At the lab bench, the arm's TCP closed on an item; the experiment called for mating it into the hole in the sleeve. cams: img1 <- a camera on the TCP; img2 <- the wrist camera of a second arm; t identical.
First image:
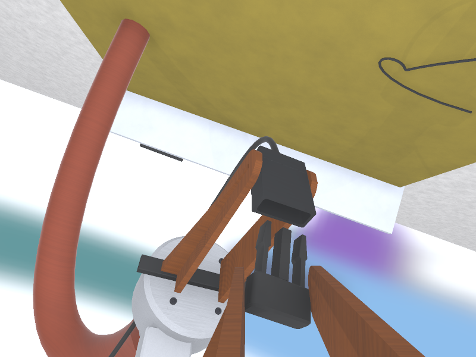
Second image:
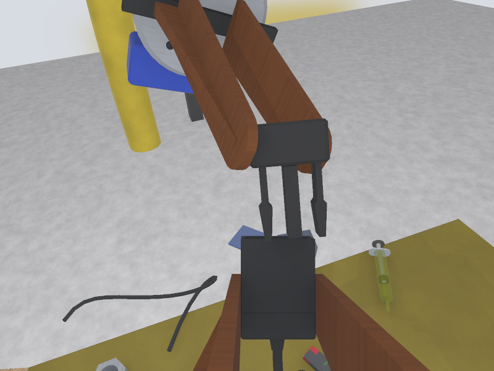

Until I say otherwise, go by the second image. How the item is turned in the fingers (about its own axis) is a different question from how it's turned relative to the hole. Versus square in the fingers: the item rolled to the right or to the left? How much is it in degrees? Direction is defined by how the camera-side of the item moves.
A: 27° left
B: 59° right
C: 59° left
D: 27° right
A

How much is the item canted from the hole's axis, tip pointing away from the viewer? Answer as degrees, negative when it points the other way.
10

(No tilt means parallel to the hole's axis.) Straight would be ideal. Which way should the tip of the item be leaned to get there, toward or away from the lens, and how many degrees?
Toward the lens, 10°

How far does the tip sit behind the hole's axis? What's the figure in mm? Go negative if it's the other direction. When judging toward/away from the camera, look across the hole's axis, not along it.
-10.0

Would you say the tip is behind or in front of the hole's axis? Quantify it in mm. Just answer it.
10.0 mm in front

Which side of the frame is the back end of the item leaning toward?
Left
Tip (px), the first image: (283, 231)
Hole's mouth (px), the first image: (284, 212)
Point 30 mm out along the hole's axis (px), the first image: (291, 269)
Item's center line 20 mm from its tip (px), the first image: (280, 269)
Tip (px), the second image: (294, 236)
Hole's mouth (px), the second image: (276, 237)
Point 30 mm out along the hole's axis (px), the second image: (276, 162)
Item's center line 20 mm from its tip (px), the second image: (290, 182)
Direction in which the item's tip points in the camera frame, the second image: [0.09, 0.99, 0.12]
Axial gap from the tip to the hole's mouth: 1.7 mm
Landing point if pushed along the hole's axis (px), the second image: (294, 240)
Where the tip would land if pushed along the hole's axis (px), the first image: (282, 228)

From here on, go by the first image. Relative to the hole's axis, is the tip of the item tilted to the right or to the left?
Right
